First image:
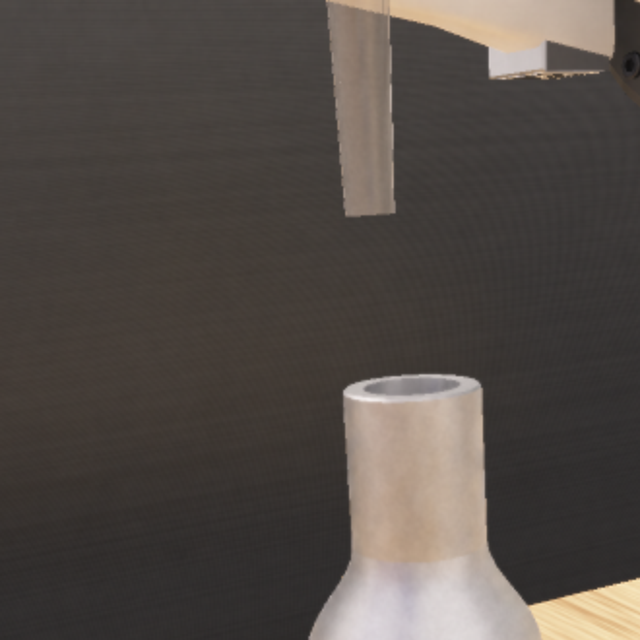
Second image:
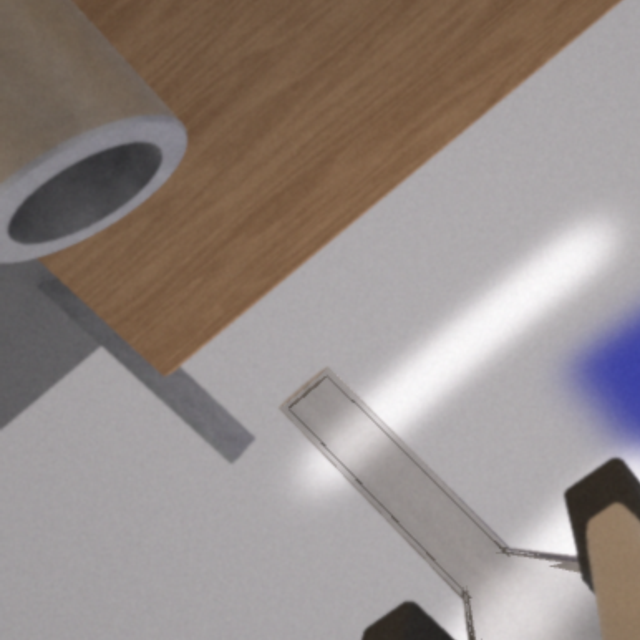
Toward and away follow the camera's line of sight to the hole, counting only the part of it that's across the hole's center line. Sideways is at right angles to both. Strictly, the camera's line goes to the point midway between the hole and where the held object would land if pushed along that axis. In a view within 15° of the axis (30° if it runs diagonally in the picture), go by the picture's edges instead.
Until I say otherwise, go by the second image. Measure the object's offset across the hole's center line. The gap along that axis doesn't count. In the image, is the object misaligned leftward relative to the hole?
No
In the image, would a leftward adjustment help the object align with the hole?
Yes
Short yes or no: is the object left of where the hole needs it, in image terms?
No
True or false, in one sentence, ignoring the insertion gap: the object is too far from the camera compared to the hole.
True, it is too far from the camera.
